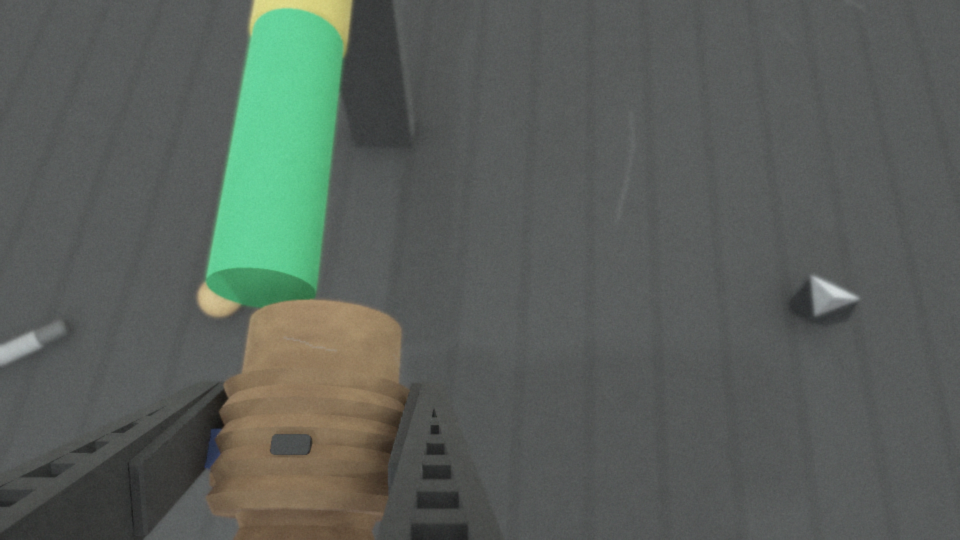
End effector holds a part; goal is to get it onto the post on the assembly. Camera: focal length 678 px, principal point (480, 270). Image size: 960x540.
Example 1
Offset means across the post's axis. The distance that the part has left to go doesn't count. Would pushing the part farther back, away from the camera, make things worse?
Yes

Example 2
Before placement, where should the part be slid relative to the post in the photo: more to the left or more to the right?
It should be slid more to the left.

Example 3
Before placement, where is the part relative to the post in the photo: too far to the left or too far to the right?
It's too far to the right.

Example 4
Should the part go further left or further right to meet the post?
left
